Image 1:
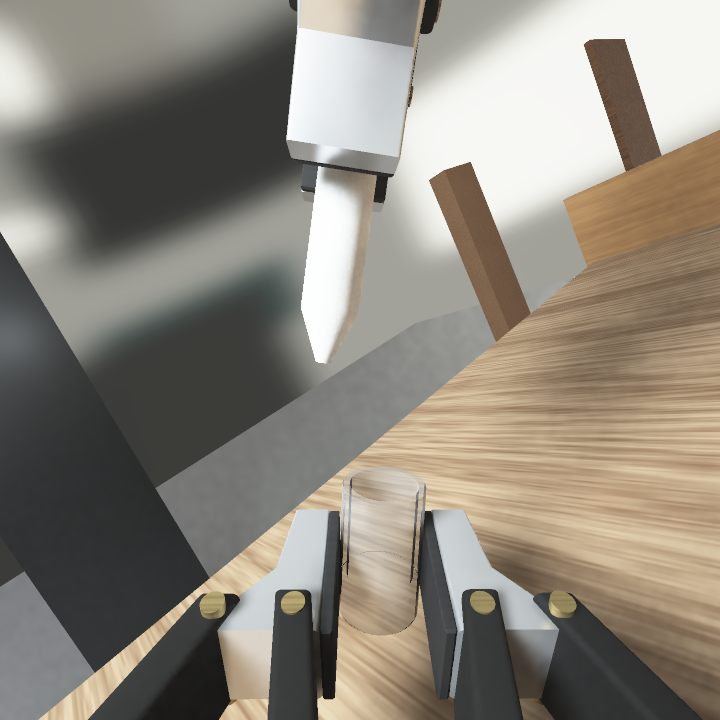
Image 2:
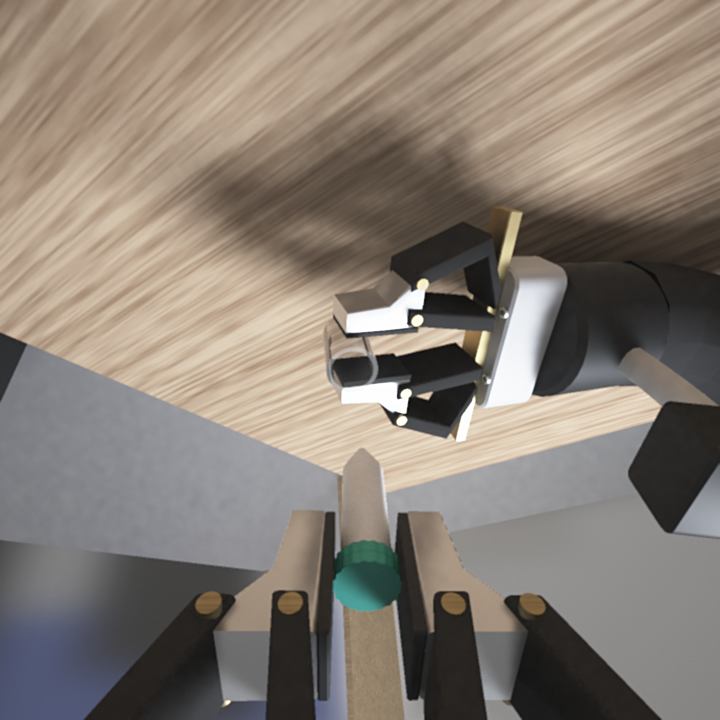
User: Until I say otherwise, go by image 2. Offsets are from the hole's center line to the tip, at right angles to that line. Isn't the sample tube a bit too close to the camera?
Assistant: No
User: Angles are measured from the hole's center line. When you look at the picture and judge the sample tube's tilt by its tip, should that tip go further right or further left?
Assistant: The tip should go further left.
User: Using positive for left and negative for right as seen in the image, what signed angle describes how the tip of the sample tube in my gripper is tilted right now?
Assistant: -5°
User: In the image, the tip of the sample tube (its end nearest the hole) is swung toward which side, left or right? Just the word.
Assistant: right
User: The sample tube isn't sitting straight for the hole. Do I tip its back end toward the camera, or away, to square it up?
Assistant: Away
